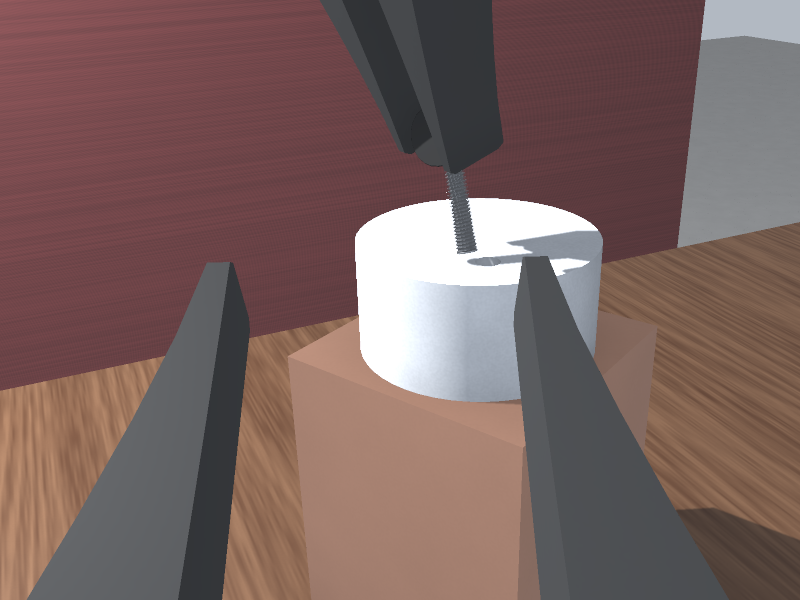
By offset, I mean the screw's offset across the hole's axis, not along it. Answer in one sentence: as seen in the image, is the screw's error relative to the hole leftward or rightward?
Its error is leftward.
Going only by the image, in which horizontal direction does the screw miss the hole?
Leftward
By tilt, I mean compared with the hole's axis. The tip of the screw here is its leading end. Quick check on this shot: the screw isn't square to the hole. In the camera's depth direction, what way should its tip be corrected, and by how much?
Away from the camera, 15°
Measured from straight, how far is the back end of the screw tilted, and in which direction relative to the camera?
15°, away from the camera
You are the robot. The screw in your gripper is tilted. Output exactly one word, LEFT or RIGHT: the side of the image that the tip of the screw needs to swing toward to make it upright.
LEFT
